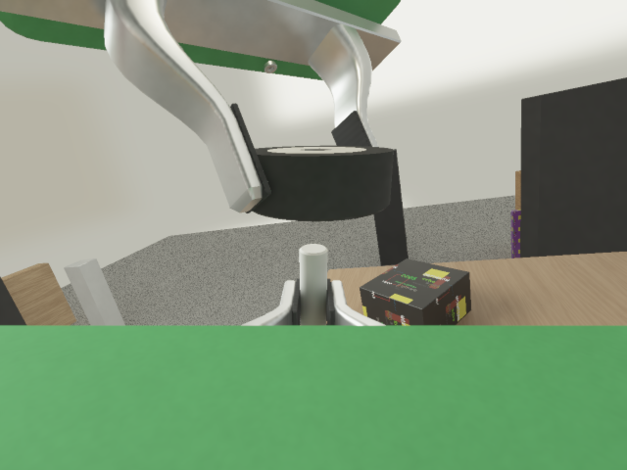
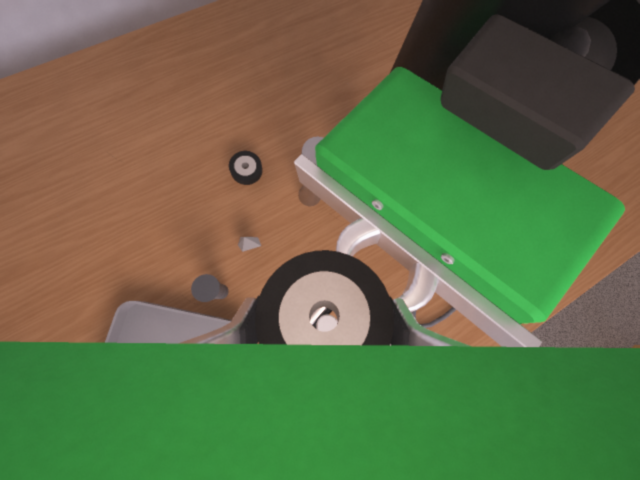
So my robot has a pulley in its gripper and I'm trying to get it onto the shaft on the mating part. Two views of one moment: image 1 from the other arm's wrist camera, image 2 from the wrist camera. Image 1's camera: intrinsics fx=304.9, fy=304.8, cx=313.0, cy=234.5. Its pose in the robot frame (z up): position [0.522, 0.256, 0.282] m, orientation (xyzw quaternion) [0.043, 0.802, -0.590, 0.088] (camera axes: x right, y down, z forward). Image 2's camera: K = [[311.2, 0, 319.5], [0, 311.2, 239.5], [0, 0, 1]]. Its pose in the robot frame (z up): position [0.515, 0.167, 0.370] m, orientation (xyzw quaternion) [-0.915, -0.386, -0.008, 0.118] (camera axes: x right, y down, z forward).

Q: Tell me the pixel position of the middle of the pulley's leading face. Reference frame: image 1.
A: [317, 202]

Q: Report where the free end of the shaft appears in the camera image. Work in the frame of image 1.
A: [313, 248]

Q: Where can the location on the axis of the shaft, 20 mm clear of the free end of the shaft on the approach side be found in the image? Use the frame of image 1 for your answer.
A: [313, 178]

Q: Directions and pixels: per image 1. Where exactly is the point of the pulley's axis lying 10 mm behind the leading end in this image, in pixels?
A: [316, 165]

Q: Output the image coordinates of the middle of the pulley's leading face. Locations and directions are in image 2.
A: [323, 321]

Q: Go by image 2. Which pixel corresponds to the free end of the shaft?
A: [327, 325]

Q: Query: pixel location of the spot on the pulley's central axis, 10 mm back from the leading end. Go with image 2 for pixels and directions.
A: [324, 317]

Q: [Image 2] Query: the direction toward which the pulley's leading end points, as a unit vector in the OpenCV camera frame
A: [0.00, 0.36, 0.93]

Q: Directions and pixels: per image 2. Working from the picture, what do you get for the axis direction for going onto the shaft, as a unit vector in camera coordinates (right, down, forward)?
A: [0.01, 0.36, 0.93]

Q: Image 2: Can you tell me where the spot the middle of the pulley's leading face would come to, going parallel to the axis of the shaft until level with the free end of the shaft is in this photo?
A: [323, 325]

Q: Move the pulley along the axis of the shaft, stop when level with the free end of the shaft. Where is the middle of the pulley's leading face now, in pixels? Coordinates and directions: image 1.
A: [317, 247]

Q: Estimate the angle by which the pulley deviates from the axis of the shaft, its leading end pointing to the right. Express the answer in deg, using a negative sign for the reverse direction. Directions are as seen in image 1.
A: 1

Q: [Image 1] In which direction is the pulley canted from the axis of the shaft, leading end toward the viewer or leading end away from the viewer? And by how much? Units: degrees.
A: 0°

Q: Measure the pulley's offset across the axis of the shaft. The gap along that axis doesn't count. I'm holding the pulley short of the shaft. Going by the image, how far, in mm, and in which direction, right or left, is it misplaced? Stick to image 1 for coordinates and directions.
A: 1.0 mm, right

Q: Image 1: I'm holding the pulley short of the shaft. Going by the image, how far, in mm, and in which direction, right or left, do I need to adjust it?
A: 1.0 mm, left

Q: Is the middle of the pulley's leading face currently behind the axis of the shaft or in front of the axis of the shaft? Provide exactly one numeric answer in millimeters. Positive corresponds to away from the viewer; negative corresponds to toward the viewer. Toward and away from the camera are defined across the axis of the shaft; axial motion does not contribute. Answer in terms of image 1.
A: 0.9

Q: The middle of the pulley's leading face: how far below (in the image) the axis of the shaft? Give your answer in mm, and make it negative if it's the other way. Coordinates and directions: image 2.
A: -0.1

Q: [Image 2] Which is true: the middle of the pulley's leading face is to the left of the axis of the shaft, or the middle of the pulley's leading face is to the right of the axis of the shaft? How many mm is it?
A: 1.3 mm left

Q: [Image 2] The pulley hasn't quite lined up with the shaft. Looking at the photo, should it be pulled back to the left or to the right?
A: It should be pulled back to the right.
